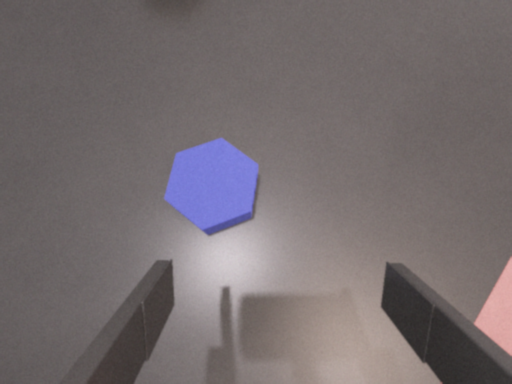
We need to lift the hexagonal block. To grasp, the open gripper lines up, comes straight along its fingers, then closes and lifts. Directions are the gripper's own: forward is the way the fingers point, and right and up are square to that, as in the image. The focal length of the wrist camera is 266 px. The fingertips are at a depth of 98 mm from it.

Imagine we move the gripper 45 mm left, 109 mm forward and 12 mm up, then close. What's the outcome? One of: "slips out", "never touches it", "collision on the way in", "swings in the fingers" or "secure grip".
never touches it

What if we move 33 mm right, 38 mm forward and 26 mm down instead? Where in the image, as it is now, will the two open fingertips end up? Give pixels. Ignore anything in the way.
[259, 290] and [405, 292]

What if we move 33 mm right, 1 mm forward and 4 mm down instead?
[264, 292] and [469, 294]
